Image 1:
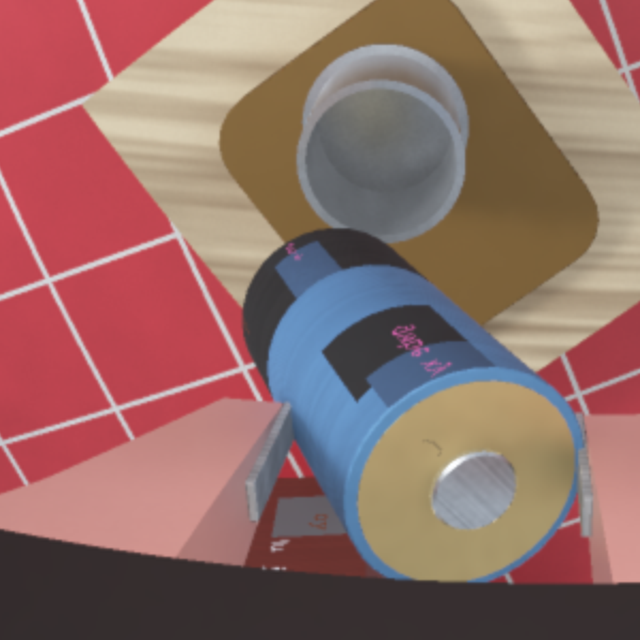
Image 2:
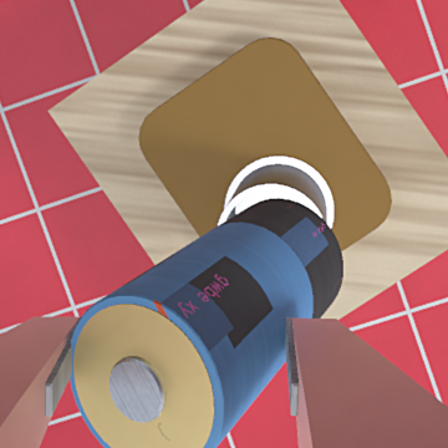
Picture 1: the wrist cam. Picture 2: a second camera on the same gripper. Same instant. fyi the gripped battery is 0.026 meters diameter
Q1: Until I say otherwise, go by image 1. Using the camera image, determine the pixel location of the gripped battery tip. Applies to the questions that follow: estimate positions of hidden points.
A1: [331, 314]
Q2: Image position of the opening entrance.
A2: [380, 163]
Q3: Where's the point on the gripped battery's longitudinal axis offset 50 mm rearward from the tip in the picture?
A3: [471, 487]
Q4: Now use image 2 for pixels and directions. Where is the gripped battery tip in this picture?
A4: [284, 258]
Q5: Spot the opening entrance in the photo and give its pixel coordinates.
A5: [271, 239]
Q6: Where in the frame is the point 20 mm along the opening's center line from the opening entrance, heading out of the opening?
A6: [264, 266]
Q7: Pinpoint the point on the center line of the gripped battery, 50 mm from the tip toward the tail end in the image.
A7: [140, 386]
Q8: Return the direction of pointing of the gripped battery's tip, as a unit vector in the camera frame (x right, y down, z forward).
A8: [0.40, -0.08, 0.91]
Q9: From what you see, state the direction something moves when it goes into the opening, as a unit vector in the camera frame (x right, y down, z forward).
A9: [0.06, -0.06, 1.00]
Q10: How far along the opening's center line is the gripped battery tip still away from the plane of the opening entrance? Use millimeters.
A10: 42.6 mm
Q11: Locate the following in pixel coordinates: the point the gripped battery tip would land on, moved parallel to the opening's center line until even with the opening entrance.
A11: [294, 202]
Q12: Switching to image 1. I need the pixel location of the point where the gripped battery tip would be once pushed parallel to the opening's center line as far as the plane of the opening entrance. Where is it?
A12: [348, 218]
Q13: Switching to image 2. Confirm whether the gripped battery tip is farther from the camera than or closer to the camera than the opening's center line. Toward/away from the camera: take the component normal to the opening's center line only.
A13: Closer
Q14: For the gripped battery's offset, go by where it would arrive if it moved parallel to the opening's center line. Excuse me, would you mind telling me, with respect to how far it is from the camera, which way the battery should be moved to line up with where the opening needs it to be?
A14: Farther from the camera
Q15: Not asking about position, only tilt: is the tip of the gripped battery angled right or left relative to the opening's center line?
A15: Right
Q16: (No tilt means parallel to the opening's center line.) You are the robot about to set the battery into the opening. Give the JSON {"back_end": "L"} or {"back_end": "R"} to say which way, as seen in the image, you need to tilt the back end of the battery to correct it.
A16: {"back_end": "R"}
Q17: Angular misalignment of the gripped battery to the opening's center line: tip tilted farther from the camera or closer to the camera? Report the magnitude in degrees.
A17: Closer, 6°
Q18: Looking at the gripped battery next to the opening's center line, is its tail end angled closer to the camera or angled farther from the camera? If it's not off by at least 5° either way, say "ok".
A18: Farther
